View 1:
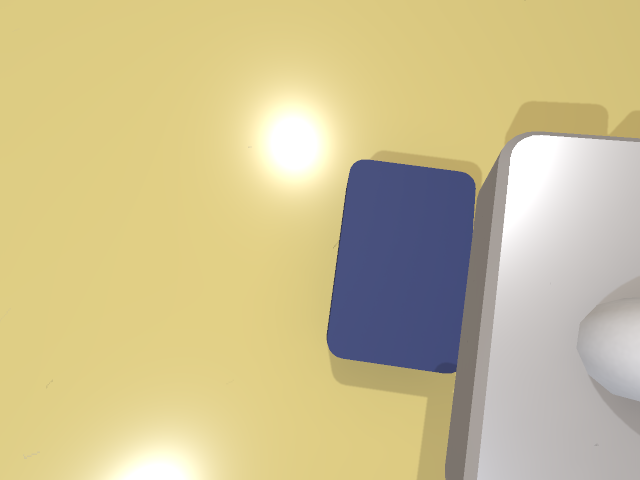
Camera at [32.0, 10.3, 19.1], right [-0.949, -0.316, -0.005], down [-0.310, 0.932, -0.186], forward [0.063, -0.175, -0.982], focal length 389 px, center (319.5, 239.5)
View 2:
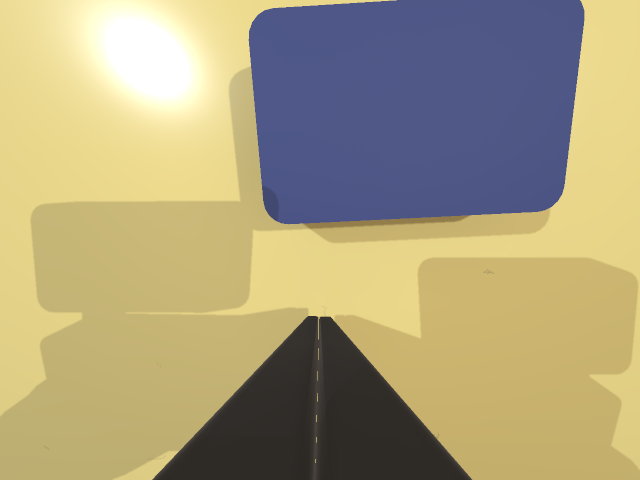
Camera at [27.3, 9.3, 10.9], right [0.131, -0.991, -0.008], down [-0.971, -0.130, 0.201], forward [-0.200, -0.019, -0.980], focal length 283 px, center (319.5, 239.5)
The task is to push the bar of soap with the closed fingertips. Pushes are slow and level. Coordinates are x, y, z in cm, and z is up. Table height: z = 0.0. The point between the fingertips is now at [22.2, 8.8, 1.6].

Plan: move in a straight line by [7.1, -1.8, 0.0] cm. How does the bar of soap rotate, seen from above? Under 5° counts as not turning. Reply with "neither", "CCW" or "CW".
neither
